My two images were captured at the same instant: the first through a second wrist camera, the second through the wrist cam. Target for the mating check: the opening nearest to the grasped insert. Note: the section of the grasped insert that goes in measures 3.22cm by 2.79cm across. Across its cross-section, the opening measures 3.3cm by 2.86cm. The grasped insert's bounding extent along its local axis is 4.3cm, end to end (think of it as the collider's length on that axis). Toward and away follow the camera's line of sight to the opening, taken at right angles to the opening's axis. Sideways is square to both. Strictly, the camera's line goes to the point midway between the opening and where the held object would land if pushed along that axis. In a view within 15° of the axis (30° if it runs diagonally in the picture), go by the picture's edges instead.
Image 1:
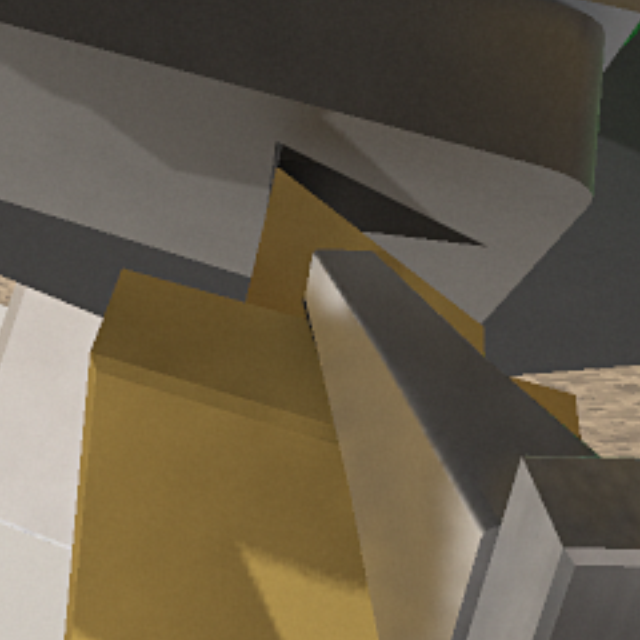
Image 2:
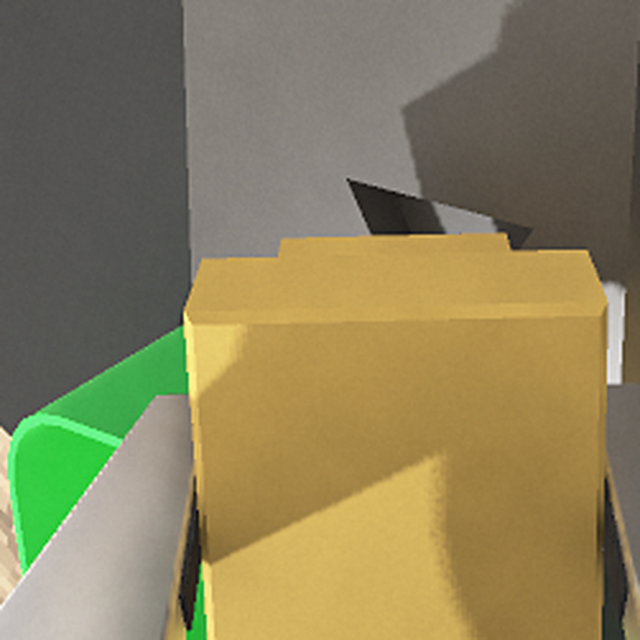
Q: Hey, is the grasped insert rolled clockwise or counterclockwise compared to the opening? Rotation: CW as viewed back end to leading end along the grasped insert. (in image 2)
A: counterclockwise
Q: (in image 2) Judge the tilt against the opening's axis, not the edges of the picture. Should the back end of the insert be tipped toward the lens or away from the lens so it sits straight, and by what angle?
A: Away from the lens, 25°
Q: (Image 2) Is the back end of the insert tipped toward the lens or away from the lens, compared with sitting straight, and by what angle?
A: Toward the lens, 25°
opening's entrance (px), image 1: (340, 204)
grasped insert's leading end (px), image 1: (332, 285)
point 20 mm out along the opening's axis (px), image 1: (309, 357)
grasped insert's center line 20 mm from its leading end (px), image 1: (315, 408)
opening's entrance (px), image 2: (433, 260)
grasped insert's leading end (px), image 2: (395, 294)
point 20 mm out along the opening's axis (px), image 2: (358, 315)
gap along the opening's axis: 0.0107 m
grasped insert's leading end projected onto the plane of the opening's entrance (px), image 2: (433, 266)
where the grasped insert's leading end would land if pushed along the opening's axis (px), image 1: (348, 206)
